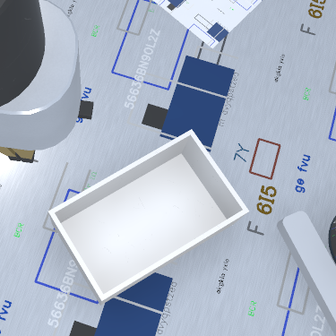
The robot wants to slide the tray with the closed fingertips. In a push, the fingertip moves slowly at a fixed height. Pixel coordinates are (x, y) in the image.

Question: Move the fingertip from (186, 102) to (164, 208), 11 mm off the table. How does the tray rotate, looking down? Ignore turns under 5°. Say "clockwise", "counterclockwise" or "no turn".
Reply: clockwise
